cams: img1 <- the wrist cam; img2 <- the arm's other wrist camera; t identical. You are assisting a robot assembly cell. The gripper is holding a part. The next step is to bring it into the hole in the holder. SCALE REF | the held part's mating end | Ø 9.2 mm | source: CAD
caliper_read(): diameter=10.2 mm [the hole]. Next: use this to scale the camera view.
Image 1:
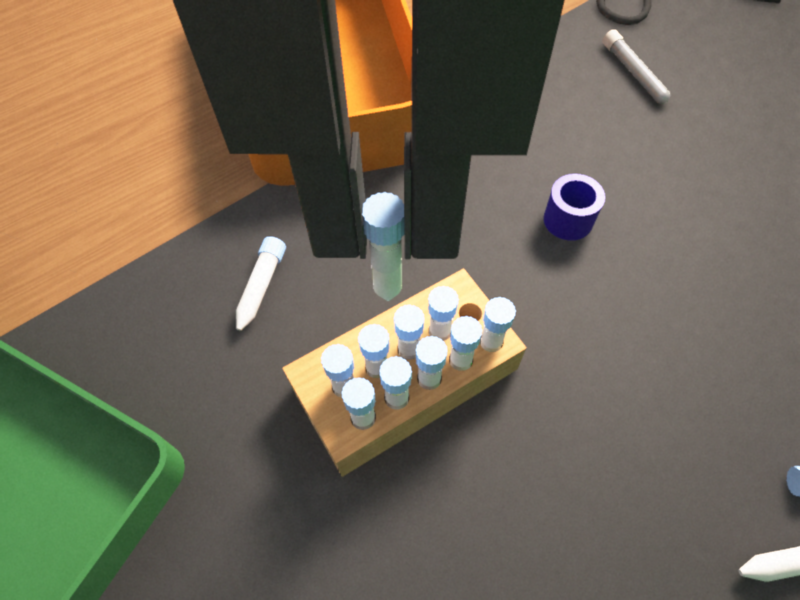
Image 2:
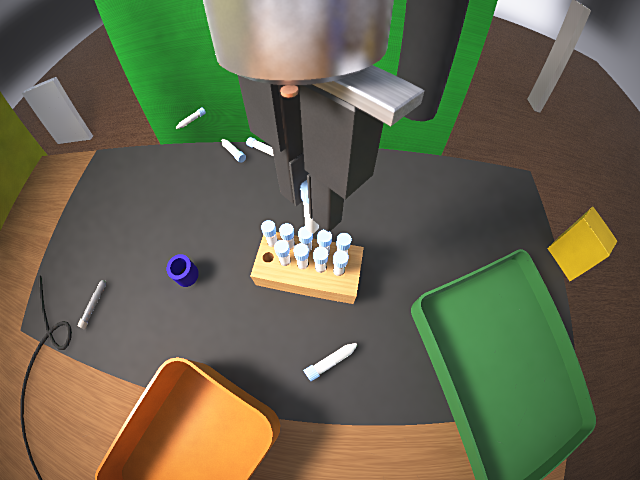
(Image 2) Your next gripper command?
Shift the part 38 mm left and 16 mm to the far side. Then push it straight in.
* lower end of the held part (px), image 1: [388, 297]
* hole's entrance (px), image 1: [470, 313]
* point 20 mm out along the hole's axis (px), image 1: [474, 290]
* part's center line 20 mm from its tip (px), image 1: [386, 267]
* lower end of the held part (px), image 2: [312, 232]
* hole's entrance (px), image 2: [268, 257]
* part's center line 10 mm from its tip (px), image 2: [312, 224]
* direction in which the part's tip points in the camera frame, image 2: [0.00, 0.50, 0.86]
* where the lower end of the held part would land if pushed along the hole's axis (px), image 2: [314, 263]
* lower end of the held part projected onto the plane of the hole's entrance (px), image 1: [392, 362]

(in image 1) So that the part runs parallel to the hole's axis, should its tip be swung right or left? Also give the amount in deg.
right, 1 deg

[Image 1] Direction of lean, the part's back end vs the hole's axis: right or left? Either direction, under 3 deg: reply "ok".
ok
